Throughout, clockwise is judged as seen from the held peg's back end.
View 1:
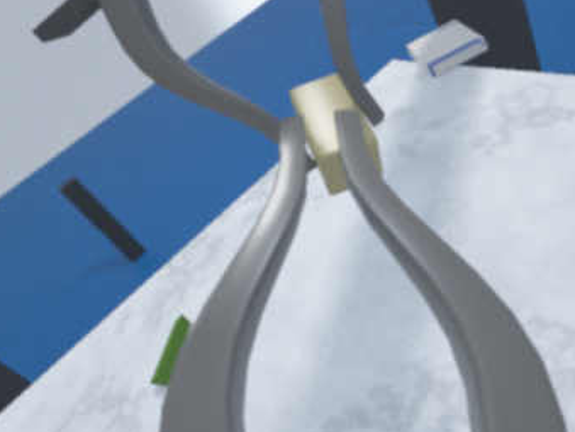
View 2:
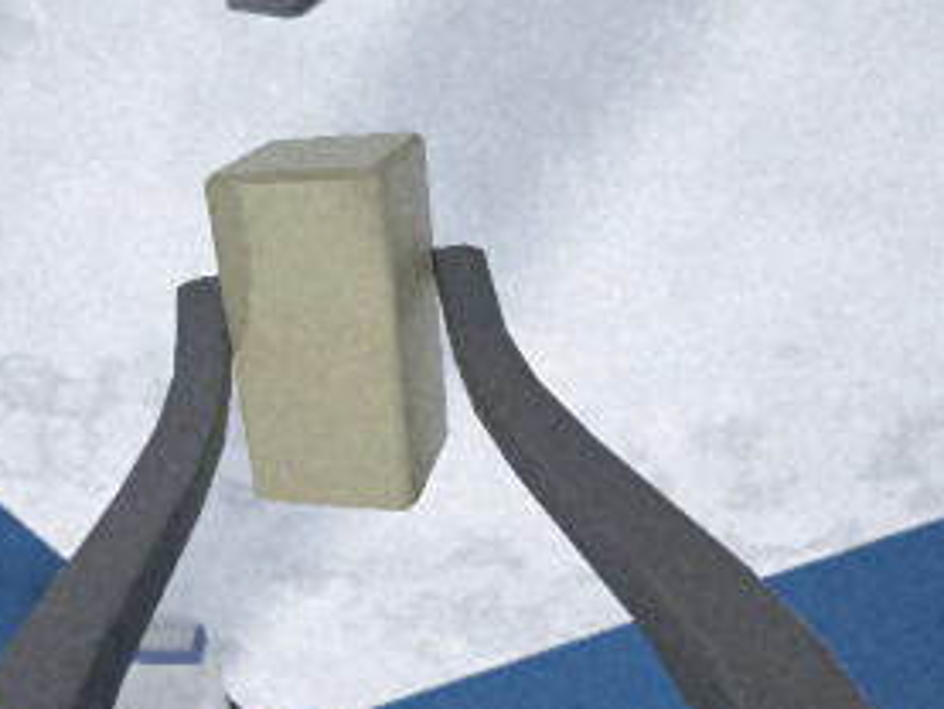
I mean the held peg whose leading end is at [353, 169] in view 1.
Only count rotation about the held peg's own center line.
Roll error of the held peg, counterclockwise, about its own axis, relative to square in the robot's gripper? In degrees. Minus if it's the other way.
+21
